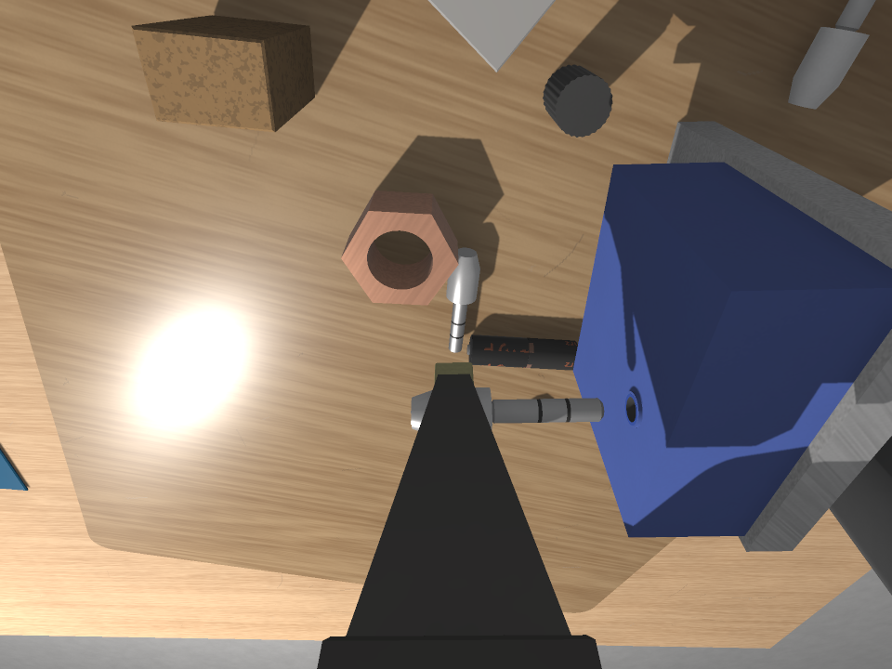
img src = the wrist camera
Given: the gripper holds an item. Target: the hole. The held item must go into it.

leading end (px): (601, 409)
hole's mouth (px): (631, 409)
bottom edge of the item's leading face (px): (602, 418)
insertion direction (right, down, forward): [1.00, -0.02, -0.01]
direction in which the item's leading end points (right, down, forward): [1.00, -0.02, -0.01]
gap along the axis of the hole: 7.9 mm
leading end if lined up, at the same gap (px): (601, 410)
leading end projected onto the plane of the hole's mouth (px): (631, 409)

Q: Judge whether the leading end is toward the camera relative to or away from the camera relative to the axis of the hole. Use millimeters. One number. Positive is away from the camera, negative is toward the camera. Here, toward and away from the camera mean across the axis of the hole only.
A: 0.1

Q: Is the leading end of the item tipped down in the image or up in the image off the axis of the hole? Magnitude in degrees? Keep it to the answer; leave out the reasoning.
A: 0 degrees
